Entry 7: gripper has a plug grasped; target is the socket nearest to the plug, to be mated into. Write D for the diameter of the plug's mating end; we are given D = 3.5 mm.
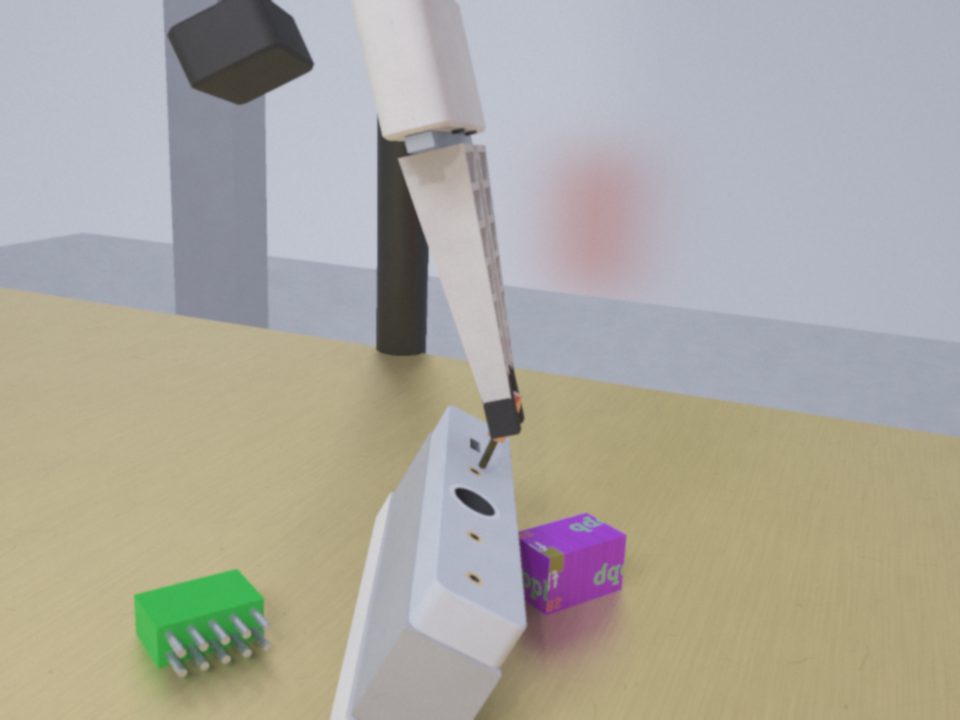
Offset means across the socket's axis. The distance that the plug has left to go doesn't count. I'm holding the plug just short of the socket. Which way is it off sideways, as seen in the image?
Right.

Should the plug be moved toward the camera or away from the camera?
toward the camera

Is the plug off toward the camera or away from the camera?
away from the camera

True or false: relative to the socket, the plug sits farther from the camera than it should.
True

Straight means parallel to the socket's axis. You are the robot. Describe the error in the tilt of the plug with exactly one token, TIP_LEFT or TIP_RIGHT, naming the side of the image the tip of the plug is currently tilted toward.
TIP_RIGHT

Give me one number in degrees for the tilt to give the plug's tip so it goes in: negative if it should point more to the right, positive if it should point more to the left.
+5.5°
